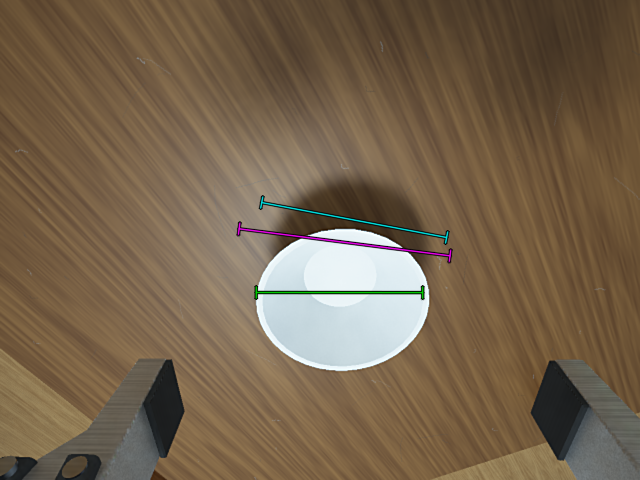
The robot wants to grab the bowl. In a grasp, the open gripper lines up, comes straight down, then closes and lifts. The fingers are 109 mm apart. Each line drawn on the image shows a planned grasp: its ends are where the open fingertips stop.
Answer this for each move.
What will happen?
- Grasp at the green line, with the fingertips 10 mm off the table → It's held firmly, and lifts cleanly.
